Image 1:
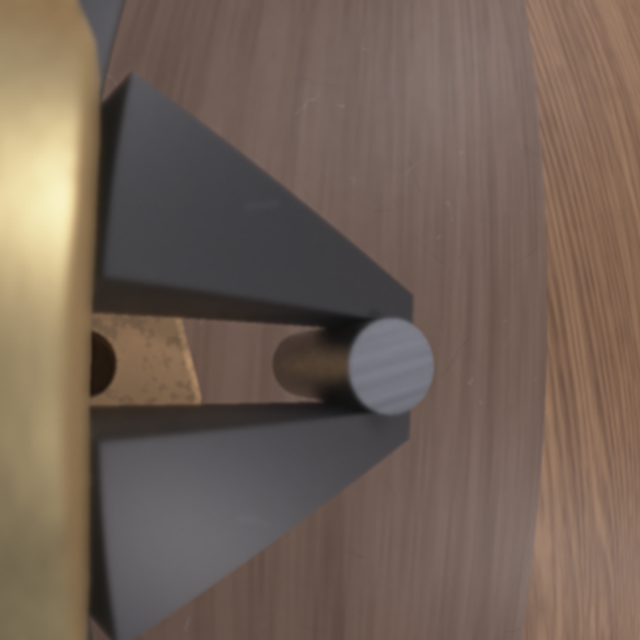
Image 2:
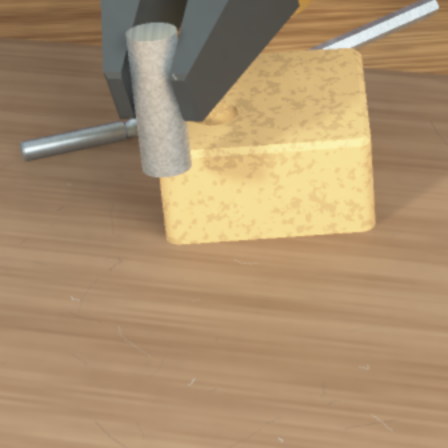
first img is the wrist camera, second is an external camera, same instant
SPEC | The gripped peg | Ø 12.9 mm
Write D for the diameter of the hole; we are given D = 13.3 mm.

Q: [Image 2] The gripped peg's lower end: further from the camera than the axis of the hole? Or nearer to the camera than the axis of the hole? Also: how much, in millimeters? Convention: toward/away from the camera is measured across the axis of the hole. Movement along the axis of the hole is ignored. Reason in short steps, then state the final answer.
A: Leading end at (167, 166), hole at (214, 113)
Gap along the axis ≈ 7.5 mm
Pushed straight in, it lands at (170, 191)
Its miss has a component of 73.0 px nearer to the camera
Scale that way ≈ 1.8 px/mm
Offset = 73.0 / 1.8 = 40.6 mm
Final answer: 40.6 mm nearer
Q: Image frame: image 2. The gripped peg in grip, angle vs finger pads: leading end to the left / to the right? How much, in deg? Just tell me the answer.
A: 0°
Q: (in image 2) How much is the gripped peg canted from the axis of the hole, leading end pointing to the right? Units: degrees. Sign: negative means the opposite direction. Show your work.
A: Leading end at (167, 166)
30 mm back along its center line: (154, 59)
If it were straight, that would be at (155, 63)
The difference has a component of 0.8 px to the left
At about 3.99 px/mm, that's 0.8 / 3.99 = 0.2 mm
Its rear end leans asin(0.2 / 30) = 0° that way
Final answer: 0
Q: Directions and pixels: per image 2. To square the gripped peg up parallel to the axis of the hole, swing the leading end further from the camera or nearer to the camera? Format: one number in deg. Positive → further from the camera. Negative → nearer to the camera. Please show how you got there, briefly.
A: If it were straight, the gripped peg would be seen about 61° from end-on
It's seen about 66° from end-on
Its rear end leans 66 - 61 = 5° further from the camera, so its leading end points nearer to the camera
Final answer: +5
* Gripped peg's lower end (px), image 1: (303, 364)
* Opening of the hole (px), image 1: (83, 364)
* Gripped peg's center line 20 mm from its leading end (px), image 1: (342, 365)
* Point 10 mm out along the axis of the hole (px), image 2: (211, 81)
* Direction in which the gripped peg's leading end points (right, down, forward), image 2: [0.06, 0.89, 0.45]
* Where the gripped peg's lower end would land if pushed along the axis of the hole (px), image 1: (289, 365)
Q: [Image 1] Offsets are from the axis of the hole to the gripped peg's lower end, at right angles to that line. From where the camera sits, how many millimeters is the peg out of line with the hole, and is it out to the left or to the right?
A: 42.8 mm, to the right
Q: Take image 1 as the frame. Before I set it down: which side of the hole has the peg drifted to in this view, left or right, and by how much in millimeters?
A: Right, 42.8 millimeters
